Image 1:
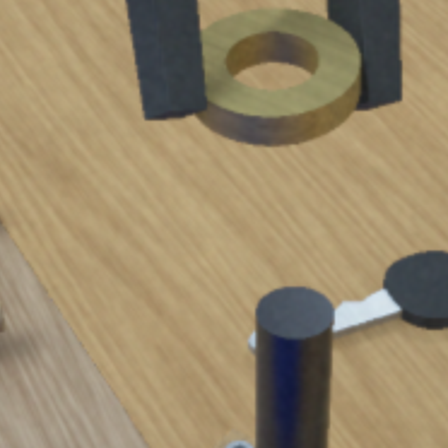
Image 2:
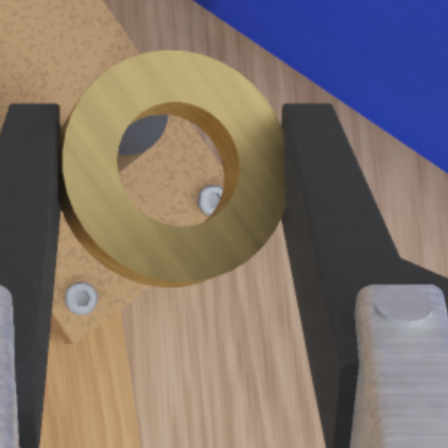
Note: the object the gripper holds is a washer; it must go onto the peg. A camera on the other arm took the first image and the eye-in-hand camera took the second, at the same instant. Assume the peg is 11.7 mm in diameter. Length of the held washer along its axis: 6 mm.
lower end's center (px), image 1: [273, 91]
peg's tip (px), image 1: [295, 311]
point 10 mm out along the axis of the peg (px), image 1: [296, 260]
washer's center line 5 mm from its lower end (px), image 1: [272, 63]
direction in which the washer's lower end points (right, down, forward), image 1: [0.00, 0.70, 0.72]
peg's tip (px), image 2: [125, 111]
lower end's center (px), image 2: [165, 173]
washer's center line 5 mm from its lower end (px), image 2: [177, 164]
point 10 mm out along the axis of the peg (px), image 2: [138, 97]
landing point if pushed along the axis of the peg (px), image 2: [119, 203]
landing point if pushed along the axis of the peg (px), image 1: [271, 260]
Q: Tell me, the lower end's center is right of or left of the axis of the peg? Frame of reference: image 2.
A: left
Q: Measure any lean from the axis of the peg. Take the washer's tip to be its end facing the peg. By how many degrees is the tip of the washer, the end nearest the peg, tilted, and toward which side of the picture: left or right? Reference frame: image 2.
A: 3° to the left
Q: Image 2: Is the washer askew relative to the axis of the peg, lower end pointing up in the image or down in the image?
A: down
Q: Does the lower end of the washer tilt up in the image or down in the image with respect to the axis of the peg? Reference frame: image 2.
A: down
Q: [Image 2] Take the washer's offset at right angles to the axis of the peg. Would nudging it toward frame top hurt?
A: No
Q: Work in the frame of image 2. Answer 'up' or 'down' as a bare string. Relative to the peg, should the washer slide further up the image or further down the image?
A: up
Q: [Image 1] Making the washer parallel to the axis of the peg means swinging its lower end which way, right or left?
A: left
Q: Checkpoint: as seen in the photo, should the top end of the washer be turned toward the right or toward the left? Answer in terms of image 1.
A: right
